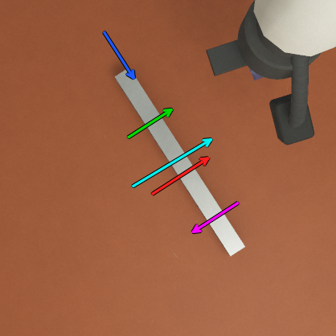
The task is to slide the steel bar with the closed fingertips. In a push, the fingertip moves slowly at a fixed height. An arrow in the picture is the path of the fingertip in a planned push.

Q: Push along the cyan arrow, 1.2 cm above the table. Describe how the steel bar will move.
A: It slides, and turns clockwise by about 15° (seen from above).
